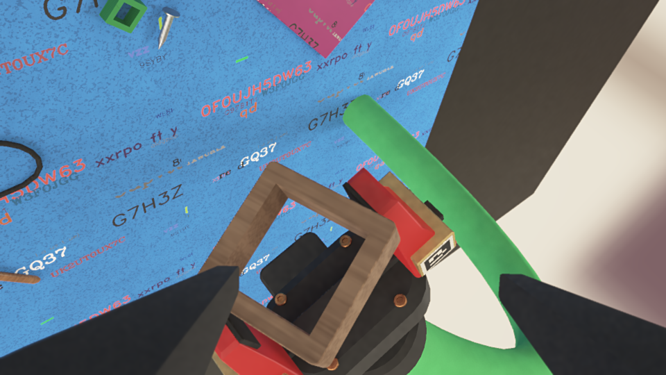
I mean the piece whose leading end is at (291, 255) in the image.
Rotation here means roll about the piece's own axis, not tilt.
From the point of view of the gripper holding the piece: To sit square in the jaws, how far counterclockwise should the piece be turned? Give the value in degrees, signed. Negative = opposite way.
+18
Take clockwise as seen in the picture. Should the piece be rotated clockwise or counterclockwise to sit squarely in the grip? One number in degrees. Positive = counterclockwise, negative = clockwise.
-18
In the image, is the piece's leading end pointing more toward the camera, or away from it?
toward
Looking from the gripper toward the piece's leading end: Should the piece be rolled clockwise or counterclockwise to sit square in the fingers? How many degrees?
counterclockwise, 18 degrees
